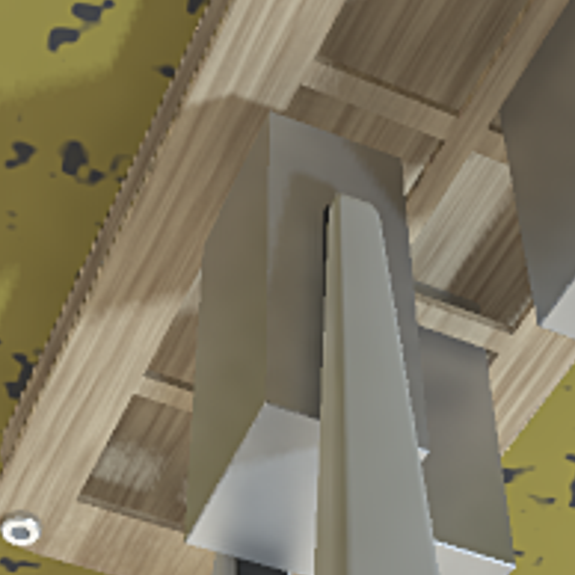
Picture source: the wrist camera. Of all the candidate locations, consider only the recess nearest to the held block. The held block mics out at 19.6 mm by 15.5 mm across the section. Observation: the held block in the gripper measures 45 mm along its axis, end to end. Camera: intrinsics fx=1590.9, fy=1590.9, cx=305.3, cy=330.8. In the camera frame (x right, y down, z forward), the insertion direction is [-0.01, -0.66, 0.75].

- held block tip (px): [300, 202]
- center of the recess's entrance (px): [330, 187]
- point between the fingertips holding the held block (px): [305, 288]
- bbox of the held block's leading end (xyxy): [203, 110, 401, 285]
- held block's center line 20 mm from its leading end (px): [301, 320]
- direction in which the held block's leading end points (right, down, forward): [-0.01, -0.66, 0.75]
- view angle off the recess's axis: 36 degrees
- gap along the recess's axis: 5.1 mm
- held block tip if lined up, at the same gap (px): [331, 213]
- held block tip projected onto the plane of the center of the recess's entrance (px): [299, 175]

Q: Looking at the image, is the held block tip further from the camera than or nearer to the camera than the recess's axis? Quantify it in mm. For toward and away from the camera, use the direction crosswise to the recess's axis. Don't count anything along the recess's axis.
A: 1.7 mm nearer

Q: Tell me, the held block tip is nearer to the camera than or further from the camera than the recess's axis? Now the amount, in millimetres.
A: 1.7 mm nearer

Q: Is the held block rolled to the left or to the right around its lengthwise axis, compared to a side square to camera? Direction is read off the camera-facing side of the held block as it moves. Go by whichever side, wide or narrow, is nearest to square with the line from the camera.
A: right

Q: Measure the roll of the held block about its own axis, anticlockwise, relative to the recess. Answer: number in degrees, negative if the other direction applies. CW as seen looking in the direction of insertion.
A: 1

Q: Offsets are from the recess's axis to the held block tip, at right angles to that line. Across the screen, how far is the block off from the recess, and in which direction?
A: 3.5 mm to the left

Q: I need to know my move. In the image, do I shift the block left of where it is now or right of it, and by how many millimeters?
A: Right of it, 3.5 mm
